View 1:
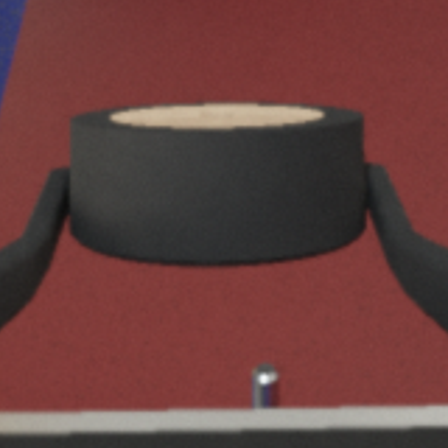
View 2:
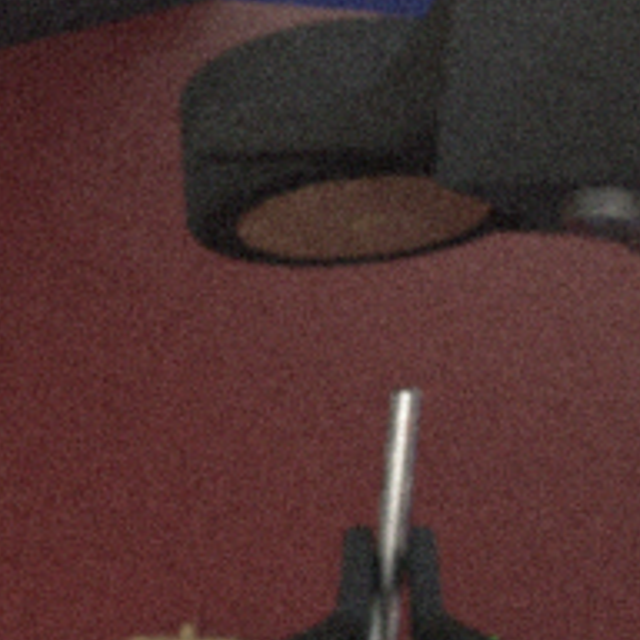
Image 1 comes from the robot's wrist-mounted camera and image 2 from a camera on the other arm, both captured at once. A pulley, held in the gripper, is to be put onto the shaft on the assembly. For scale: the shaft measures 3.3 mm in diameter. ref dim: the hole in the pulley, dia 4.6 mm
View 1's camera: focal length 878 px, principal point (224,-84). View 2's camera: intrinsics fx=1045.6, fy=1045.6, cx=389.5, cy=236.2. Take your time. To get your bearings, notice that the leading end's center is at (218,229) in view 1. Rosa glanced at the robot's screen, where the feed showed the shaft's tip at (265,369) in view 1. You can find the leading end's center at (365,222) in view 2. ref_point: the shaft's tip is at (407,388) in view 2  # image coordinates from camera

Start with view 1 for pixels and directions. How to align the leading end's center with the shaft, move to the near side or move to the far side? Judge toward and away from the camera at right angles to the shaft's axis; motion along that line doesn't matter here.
Near side
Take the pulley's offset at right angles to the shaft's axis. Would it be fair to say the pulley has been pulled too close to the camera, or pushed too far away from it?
pushed
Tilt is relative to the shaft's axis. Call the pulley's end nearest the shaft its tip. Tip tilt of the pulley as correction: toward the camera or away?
As correction, the tip should be tilted 15° away from the camera.
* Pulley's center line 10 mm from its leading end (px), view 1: (217,143)
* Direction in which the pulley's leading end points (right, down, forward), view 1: [0.01, 0.99, -0.12]
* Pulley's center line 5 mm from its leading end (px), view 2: (359,175)
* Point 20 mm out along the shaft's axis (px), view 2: (426,193)
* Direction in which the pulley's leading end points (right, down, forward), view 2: [0.11, 0.95, -0.28]
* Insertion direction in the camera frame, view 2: [-0.10, 0.99, -0.13]
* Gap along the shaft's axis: 16.1 mm
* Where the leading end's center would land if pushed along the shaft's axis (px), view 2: (348,382)
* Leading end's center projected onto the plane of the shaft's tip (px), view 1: (219,352)
